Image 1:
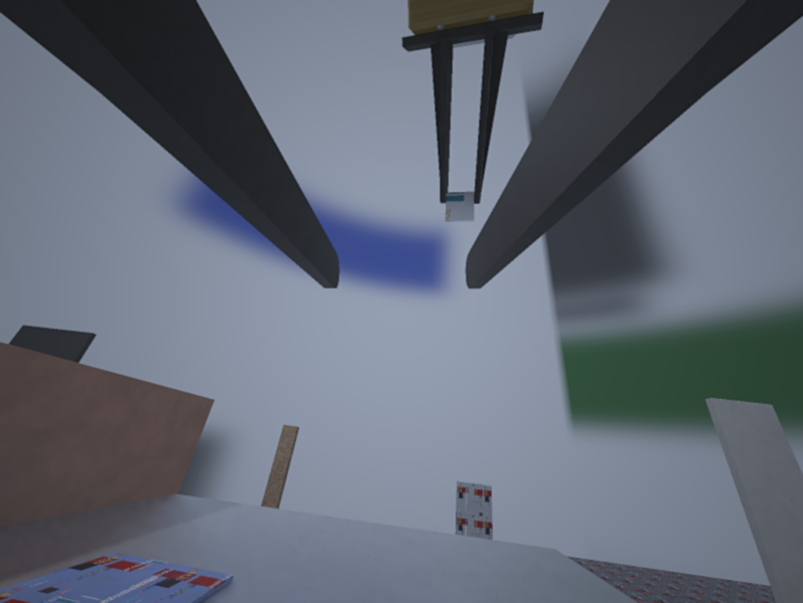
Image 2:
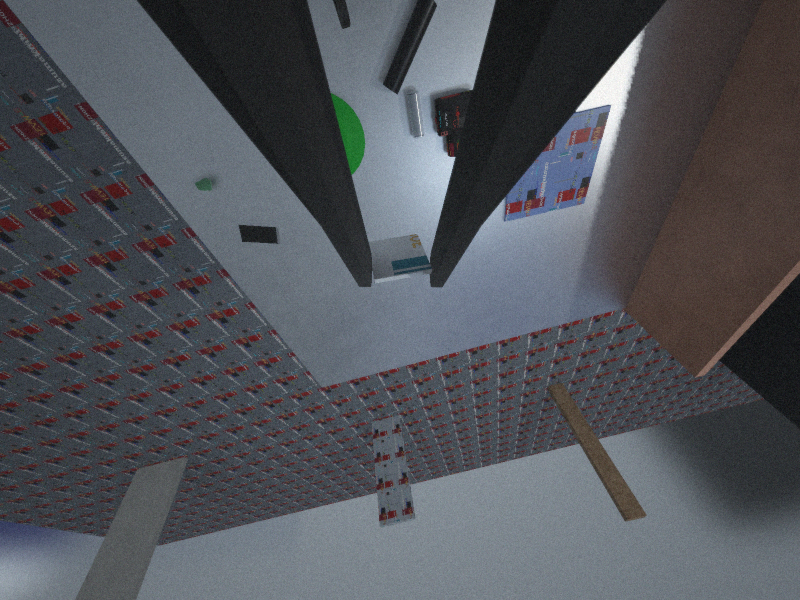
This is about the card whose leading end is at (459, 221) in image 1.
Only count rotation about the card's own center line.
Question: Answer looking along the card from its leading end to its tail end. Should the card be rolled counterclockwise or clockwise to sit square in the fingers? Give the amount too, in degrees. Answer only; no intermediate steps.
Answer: counterclockwise, 6°
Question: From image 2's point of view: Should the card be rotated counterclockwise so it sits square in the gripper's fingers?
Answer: no
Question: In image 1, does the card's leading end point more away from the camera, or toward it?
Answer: toward
